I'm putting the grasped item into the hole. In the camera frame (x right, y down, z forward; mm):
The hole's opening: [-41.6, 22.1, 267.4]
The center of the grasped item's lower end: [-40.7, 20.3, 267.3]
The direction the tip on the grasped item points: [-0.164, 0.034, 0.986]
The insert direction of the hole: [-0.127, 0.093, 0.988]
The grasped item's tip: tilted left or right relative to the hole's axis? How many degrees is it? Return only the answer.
2 degrees left
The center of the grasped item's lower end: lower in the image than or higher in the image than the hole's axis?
higher
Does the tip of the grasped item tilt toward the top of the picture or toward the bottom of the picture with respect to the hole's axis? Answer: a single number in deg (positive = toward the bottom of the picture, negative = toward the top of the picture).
-3
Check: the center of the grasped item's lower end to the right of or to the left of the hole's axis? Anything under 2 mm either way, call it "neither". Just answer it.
neither
